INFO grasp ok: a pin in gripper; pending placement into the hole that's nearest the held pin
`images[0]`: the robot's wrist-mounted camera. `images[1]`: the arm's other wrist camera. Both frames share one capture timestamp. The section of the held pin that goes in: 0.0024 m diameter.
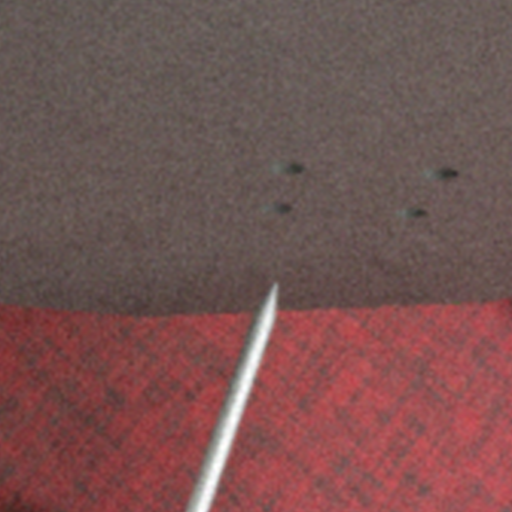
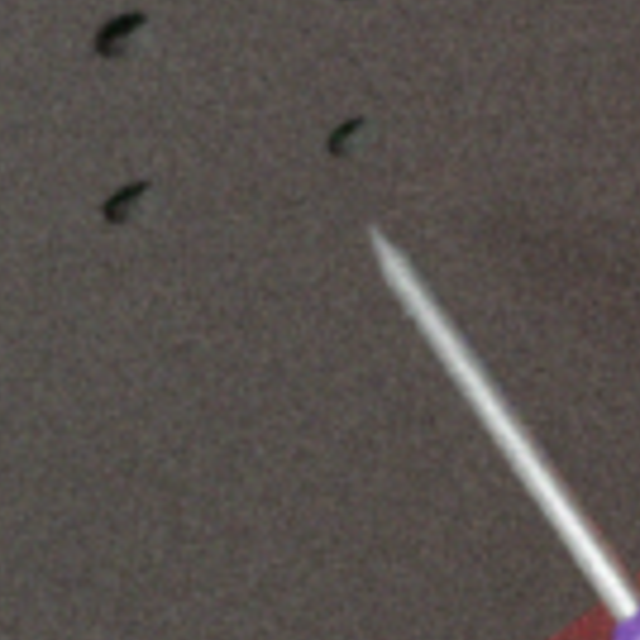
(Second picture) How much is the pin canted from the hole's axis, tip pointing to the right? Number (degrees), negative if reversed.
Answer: -5
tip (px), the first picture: [275, 283]
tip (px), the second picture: [371, 226]
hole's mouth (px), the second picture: [352, 137]
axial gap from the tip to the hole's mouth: 8.8 mm
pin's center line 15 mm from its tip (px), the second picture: [490, 399]
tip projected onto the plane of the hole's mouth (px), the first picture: [276, 204]
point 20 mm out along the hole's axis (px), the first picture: [272, 393]
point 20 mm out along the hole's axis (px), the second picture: [460, 332]
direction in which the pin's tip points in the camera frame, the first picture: [0.34, -0.92, 0.20]
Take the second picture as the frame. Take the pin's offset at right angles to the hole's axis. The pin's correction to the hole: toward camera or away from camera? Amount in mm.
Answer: Away from camera, 0.7 mm.
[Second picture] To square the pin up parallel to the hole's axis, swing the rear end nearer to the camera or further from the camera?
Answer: nearer
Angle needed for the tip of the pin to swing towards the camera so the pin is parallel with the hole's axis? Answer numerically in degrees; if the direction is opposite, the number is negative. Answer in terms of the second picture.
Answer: -21
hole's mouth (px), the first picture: [275, 208]
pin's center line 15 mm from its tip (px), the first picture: [228, 419]
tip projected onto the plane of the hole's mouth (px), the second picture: [327, 144]
